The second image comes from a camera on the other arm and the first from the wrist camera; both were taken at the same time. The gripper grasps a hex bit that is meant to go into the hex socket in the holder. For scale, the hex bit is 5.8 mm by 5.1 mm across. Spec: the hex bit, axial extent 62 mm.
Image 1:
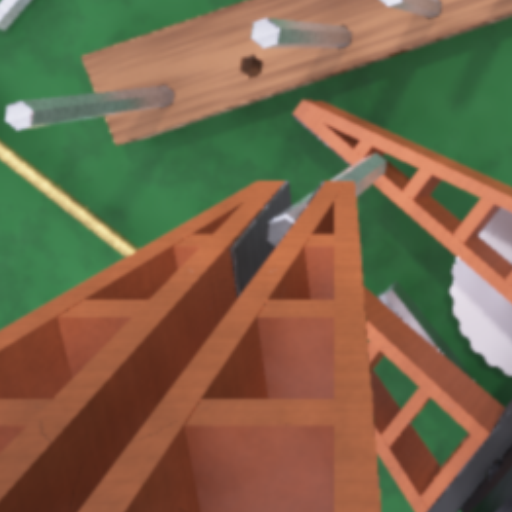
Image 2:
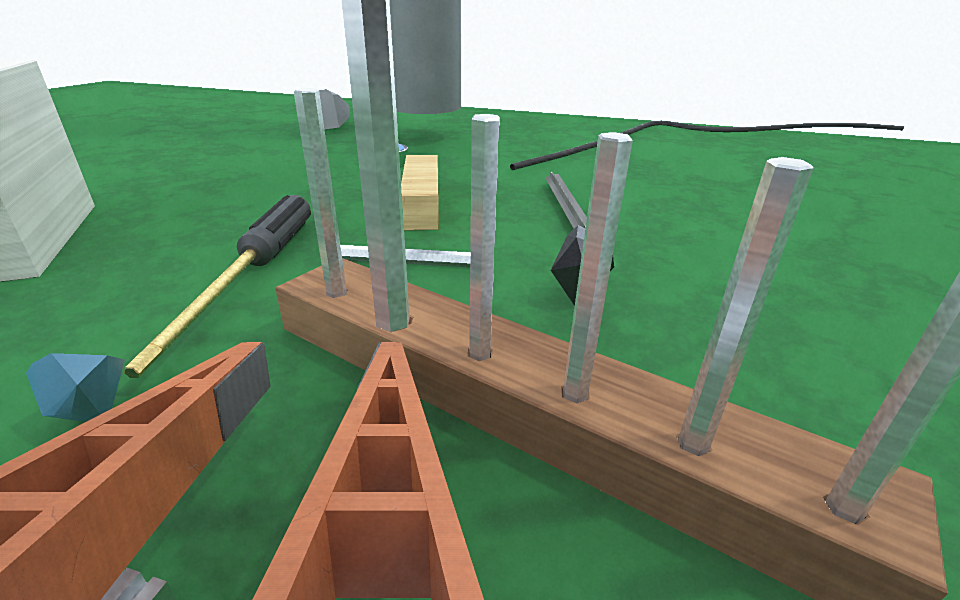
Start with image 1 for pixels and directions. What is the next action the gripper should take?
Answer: Roll the hex bit 5 deg clockwise, as seen from its rear end. Shift the hex bit 3.2 cm up in the image and 3.1 cm farther from the camera. Then slide it straight in.
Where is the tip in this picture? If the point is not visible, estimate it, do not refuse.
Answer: x=375, y=165
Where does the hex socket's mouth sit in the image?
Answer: x=251, y=66
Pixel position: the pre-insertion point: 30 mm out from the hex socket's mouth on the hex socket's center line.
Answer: x=200, y=70
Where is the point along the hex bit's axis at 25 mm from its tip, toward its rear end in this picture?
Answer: x=347, y=185
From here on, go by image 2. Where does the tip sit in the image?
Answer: x=393, y=323
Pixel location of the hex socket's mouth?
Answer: x=401, y=319
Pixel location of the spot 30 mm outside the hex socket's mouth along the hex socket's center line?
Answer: x=394, y=213
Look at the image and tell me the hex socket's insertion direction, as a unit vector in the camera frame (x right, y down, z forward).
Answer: [-0.02, 0.85, 0.52]
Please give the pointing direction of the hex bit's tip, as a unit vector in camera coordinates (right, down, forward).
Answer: [-0.02, 0.85, 0.52]
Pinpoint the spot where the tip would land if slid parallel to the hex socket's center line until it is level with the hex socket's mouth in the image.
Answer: x=403, y=444
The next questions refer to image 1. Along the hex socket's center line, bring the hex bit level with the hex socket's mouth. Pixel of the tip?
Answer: x=397, y=148
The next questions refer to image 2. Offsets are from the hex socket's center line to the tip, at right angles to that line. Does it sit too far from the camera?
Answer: No.
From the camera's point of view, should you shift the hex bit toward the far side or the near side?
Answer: The far side
